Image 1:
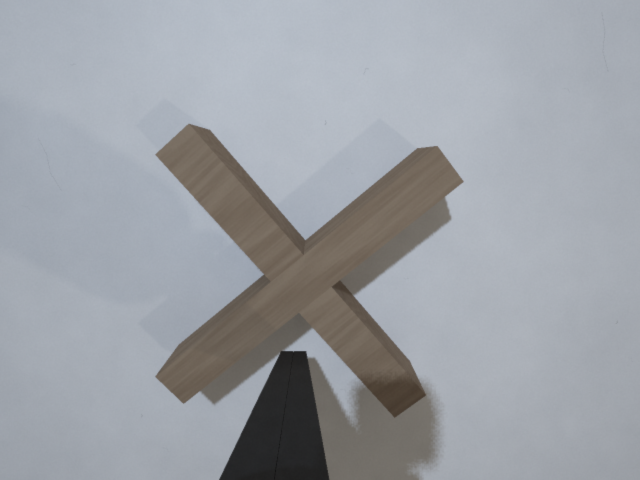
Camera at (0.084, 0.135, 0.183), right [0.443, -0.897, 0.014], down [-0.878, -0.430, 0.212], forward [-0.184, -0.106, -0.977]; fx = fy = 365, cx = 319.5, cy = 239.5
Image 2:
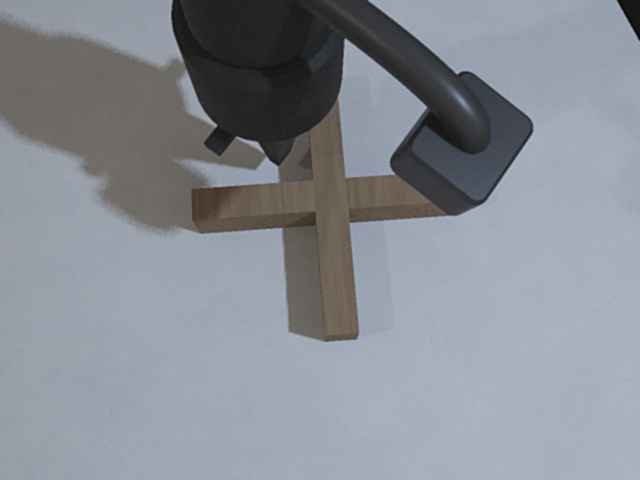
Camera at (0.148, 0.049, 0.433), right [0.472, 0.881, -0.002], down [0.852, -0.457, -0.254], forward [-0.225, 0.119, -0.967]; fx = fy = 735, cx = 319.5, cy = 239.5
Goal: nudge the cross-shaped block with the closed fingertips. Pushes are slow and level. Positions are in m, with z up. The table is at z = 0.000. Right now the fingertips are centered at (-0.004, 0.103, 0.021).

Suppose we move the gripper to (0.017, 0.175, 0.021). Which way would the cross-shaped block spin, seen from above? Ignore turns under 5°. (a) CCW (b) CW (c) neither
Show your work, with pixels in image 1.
The push goes from (293, 355) to (170, 255).
In image 1, it goes mostly left.
The center of mass is at (302, 273).
The push's line passes below the center of mass.
Pushing left, below the center of mass, turns it clockwise.
Answer: b
